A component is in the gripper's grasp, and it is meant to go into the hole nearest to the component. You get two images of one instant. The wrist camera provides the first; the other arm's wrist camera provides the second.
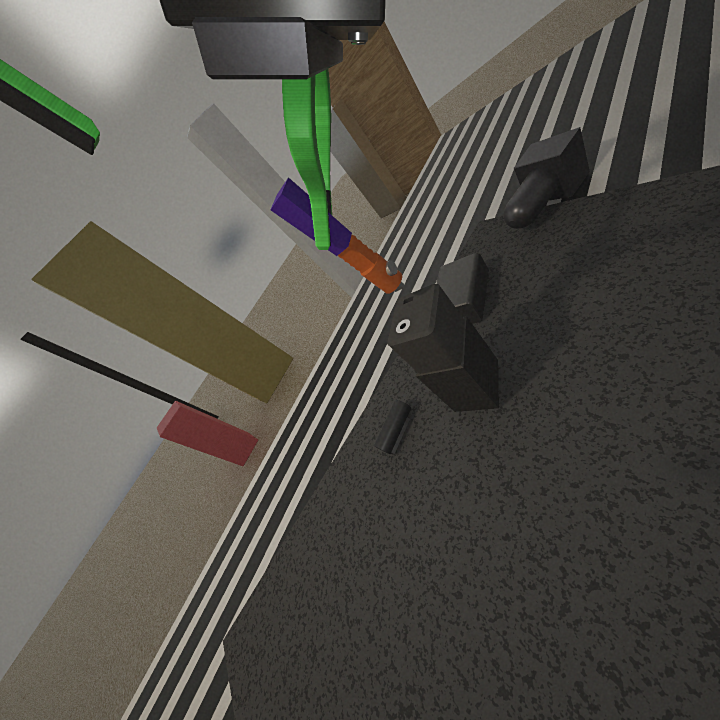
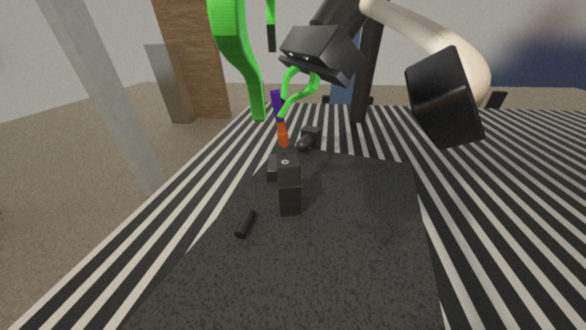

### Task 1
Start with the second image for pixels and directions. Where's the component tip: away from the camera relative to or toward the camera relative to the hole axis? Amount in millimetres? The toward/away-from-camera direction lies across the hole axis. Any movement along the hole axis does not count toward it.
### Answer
toward, 0.8 mm
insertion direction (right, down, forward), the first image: [0.65, 0.52, 0.56]
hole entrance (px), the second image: (283, 154)
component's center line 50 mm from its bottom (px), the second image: (278, 109)
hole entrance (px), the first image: (408, 300)
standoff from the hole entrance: 10.1 mm
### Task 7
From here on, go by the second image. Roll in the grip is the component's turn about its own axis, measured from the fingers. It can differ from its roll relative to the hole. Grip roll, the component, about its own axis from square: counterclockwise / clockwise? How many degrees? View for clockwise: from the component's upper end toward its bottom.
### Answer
Hard to tell from this view: somewhere between 24.0° clockwise and 6.0° counterclockwise. I'd look again from closer, or from another side.
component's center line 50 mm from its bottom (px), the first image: (320, 226)
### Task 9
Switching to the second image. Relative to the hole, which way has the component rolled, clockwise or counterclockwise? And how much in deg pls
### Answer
Can't tell exactly from this view: somewhere between 15.0° clockwise and 16.0° counterclockwise. I'd look again from closer, or from another side.
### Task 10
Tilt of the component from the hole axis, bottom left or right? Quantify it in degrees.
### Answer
right, 6.0°
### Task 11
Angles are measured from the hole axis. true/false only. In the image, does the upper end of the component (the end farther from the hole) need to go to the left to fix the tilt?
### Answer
false
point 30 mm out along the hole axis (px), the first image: (374, 260)
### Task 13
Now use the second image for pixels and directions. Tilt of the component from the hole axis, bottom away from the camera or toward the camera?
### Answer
away
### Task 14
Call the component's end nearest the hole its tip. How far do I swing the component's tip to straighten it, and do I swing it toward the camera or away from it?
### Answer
7.8°, toward the camera
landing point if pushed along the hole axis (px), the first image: (410, 300)
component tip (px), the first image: (399, 288)
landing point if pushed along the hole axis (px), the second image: (285, 154)
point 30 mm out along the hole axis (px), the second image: (282, 132)
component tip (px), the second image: (284, 147)
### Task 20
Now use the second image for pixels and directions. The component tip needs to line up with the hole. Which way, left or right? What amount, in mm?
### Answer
left, 1.6 mm
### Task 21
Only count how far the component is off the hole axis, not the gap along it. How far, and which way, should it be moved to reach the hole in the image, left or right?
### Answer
1.6 mm left
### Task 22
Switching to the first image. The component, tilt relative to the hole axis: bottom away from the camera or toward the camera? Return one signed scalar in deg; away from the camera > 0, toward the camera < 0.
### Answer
2.6
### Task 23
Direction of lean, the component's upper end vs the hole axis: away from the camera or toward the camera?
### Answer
toward
